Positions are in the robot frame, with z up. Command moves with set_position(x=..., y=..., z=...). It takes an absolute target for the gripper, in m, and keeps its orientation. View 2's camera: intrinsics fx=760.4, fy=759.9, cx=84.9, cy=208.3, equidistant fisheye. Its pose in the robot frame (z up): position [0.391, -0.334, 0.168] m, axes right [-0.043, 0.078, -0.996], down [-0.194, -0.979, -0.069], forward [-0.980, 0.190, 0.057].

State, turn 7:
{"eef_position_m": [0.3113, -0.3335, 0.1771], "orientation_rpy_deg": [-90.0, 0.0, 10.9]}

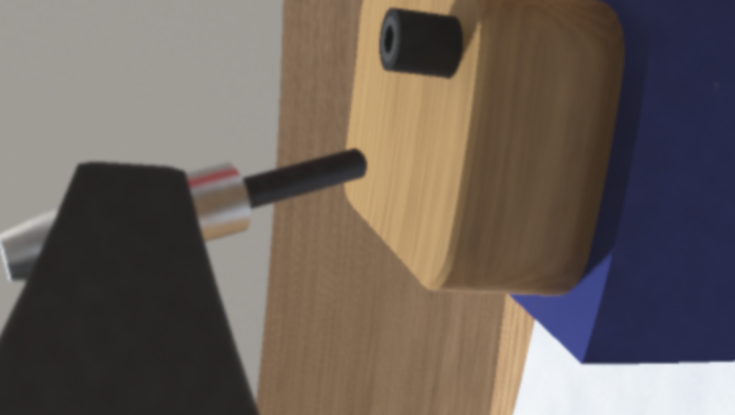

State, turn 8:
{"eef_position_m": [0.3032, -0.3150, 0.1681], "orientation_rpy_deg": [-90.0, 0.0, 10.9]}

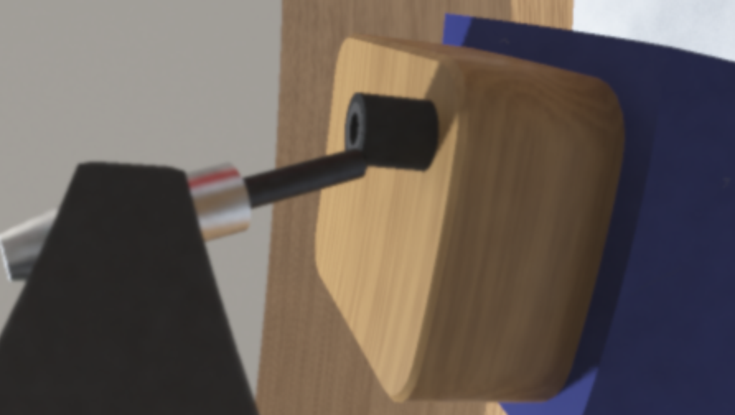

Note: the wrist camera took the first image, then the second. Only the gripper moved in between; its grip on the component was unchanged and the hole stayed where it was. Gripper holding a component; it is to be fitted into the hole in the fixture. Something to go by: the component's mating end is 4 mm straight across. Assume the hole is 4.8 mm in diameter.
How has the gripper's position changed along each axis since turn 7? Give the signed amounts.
[-0.0081, 0.0185, -0.0090]
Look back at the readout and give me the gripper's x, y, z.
[0.3032, -0.3150, 0.1681]
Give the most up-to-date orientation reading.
[-90.0, 0.0, 10.9]
